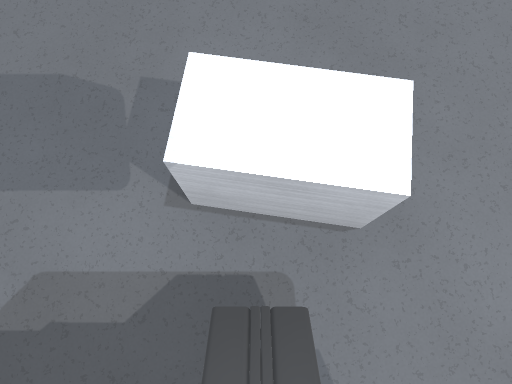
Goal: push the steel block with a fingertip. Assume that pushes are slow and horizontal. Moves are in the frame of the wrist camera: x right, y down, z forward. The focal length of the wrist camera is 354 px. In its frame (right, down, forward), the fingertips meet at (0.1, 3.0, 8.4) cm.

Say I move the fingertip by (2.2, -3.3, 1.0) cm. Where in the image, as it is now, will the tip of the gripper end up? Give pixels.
(343, 180)

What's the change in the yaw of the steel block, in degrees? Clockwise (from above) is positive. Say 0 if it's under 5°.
-23
